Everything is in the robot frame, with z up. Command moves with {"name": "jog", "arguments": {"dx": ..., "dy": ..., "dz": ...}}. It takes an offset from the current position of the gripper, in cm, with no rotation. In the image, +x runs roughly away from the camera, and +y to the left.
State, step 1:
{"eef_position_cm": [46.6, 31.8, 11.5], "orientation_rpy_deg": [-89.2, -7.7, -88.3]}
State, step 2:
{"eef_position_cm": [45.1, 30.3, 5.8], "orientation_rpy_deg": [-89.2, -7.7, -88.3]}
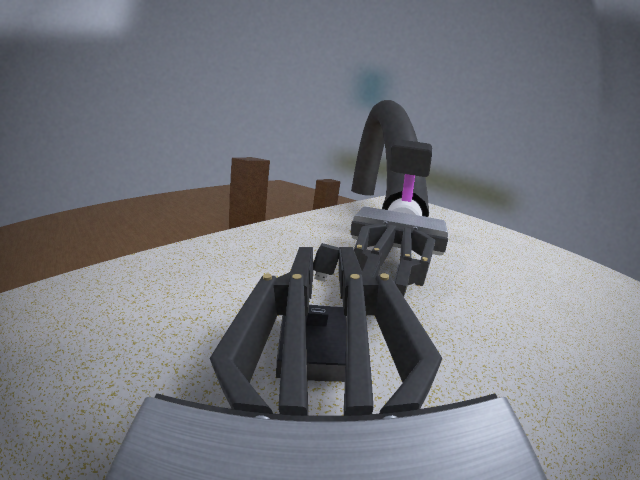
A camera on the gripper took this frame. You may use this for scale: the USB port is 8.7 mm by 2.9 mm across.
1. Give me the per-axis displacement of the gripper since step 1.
[-1.5, -1.5, -5.7]
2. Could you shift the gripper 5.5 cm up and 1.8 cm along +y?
{"name": "jog", "arguments": {"dx": 0.0, "dy": 1.8, "dz": 5.5}}
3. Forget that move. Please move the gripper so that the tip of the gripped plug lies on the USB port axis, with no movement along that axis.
{"name": "jog", "arguments": {"dx": -1.3, "dy": -0.2, "dz": 0.0}}
